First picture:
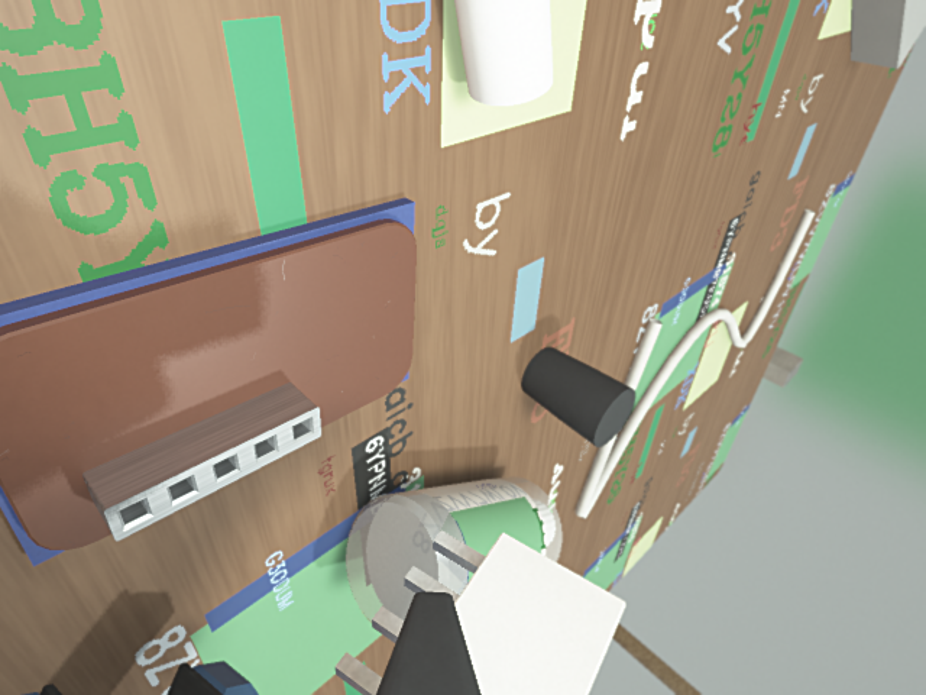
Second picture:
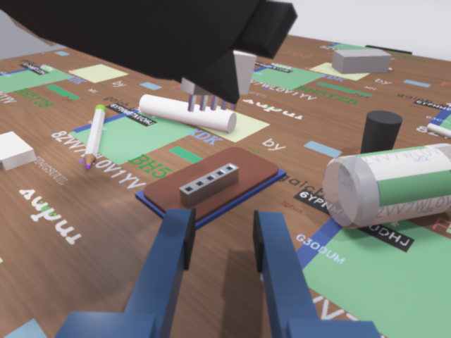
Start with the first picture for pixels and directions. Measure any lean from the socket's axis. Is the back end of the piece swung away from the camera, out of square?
Yes

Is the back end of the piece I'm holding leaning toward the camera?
No.

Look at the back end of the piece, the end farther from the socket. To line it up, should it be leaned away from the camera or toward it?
Toward it

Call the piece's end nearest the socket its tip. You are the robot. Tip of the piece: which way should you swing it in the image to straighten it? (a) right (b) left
a

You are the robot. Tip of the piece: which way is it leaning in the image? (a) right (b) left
b

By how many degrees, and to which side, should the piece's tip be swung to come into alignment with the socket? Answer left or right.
13 degrees, right

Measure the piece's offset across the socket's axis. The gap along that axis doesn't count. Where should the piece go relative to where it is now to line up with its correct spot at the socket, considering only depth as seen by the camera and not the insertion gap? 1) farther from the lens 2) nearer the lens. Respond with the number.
2

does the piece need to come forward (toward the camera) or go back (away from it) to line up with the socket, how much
forward, 0.8 mm

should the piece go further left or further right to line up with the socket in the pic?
further left
